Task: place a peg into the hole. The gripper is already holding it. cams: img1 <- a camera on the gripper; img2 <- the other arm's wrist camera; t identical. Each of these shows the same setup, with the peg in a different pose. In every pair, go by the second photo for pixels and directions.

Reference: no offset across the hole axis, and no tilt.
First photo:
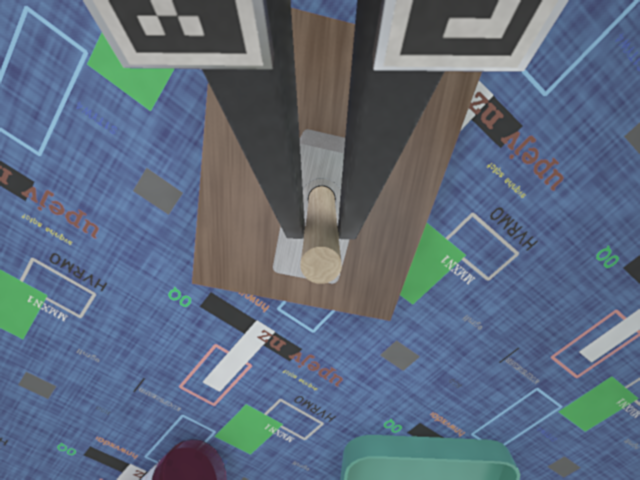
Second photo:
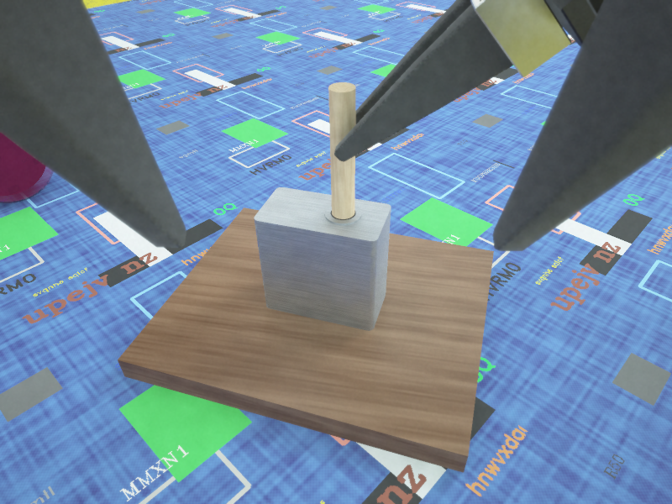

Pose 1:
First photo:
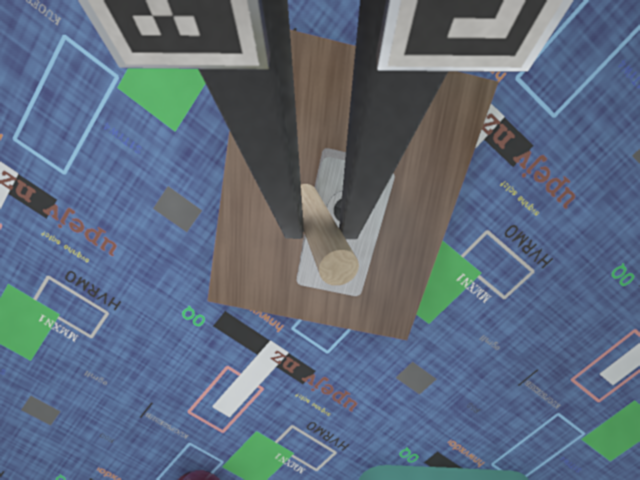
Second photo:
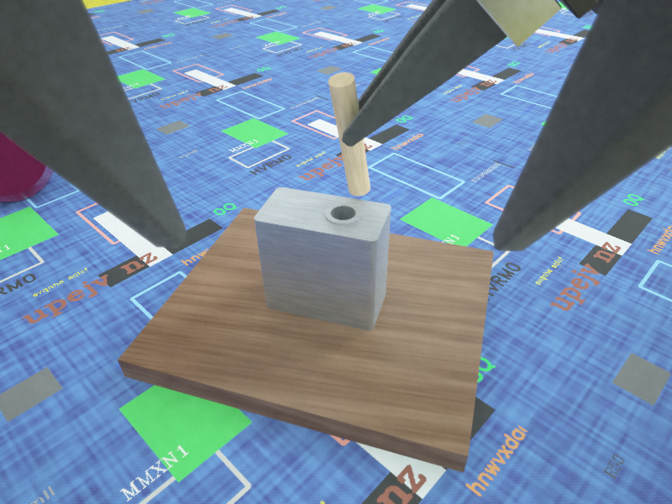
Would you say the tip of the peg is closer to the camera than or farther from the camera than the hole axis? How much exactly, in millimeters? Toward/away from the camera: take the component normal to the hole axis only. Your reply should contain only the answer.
farther, 17.1 mm
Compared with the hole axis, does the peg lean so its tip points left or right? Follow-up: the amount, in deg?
right, 7.9°
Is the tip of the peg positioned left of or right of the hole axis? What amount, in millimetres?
right, 7.6 mm
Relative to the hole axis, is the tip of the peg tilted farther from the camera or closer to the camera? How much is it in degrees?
farther, 10.9°
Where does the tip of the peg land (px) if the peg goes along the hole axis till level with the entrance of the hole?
[359, 193]
